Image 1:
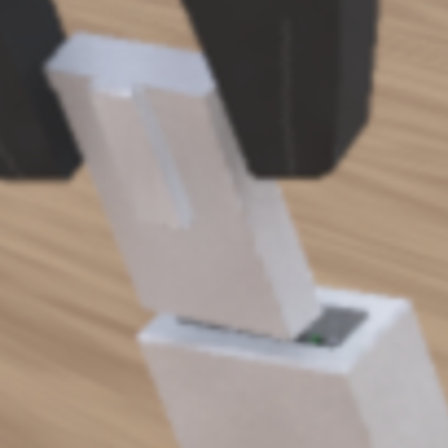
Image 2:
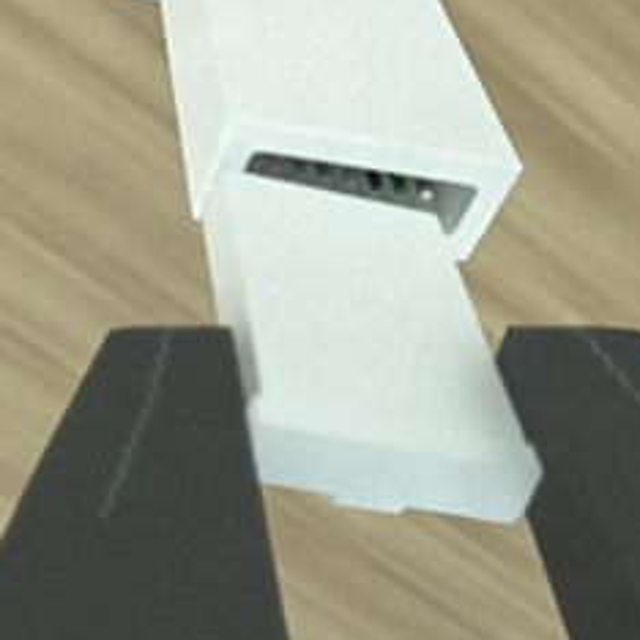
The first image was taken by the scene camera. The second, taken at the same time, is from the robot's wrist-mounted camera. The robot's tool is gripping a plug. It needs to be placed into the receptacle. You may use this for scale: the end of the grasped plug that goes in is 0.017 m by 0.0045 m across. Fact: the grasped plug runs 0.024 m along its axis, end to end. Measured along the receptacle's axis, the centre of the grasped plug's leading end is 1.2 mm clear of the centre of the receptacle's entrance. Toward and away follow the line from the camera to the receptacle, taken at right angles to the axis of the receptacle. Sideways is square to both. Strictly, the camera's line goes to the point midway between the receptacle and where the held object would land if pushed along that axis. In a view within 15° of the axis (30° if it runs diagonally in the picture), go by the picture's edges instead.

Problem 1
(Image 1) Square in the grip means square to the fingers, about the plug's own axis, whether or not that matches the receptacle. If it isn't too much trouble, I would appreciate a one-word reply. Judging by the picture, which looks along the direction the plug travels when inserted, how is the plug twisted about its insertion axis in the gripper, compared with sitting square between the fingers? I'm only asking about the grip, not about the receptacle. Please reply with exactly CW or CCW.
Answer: CW
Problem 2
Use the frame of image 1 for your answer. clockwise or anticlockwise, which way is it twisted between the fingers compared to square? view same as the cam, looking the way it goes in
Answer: clockwise
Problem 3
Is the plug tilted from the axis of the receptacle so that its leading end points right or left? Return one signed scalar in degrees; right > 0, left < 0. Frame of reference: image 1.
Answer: 0
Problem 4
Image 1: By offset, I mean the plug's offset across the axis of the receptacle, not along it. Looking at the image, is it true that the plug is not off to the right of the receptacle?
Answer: Yes
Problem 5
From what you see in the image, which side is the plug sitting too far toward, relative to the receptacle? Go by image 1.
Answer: The left
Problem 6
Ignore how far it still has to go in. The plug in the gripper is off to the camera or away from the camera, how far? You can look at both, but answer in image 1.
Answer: Away from the camera, 1.0 mm.
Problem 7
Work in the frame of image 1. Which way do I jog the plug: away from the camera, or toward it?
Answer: toward
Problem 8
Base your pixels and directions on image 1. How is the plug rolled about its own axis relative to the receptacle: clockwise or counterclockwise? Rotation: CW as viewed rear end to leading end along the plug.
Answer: Clockwise
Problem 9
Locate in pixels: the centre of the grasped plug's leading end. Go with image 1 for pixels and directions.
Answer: (233, 311)
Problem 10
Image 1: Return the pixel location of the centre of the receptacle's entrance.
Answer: (271, 316)
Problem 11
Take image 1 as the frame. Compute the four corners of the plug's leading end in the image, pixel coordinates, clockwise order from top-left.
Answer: (141, 310), (176, 279), (327, 311), (292, 344)
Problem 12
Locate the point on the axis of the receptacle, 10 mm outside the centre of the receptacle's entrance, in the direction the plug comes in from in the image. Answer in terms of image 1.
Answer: (233, 216)
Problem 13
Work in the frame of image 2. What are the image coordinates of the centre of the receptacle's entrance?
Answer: (355, 195)
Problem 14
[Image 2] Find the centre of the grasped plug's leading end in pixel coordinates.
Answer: (318, 213)
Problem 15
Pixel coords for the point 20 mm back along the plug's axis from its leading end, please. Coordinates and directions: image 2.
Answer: (376, 422)
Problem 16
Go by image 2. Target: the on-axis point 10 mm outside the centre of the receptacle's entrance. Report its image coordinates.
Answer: (385, 287)
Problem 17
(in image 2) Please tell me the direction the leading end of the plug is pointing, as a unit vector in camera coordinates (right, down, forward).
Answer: [0.00, -0.69, 0.72]
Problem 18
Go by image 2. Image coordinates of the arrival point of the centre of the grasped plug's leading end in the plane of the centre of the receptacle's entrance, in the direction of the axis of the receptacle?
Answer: (316, 203)
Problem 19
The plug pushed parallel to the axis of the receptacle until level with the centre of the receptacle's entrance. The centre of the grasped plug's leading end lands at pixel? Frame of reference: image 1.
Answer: (237, 322)
